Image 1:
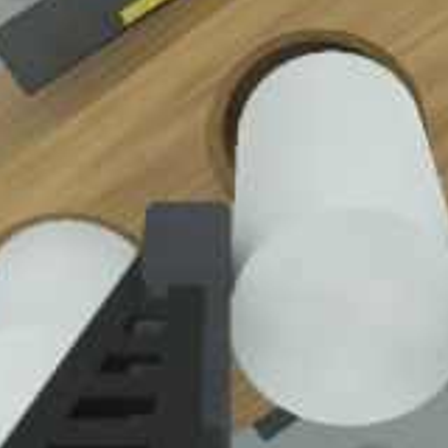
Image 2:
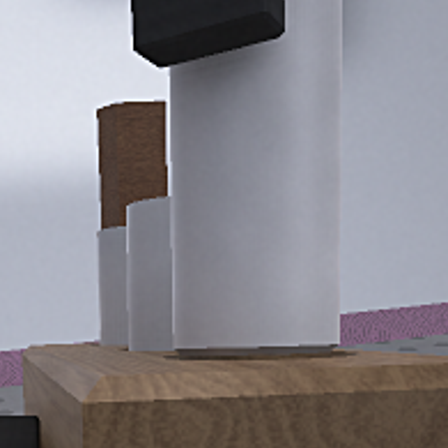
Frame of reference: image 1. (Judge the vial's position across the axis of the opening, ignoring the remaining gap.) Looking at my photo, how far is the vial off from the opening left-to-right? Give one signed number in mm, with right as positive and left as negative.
+2 mm
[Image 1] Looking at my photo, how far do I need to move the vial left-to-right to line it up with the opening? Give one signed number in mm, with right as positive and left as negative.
-2 mm
